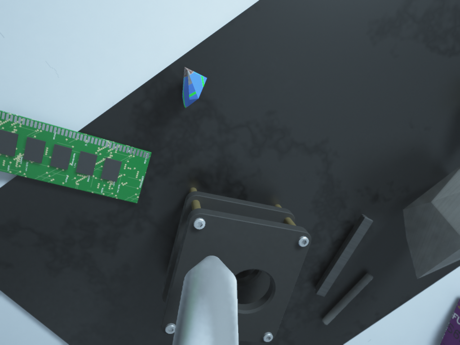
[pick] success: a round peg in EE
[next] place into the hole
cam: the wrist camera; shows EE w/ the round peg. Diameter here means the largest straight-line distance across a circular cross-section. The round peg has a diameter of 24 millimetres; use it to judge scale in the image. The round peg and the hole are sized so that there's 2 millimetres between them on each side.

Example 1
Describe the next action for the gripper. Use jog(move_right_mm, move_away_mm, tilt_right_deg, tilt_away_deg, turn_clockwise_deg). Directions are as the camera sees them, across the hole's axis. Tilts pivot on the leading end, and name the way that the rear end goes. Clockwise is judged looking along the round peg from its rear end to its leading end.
jog(14.8, 36.2, 12, -4, 0)
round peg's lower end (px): (211, 262)
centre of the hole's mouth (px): (250, 291)
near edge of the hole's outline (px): (244, 272)
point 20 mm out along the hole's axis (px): (259, 316)
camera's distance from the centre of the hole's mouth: 19.9 cm
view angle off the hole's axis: 40°
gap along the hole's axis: 14.5 mm
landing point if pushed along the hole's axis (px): (208, 247)
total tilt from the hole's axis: 12°
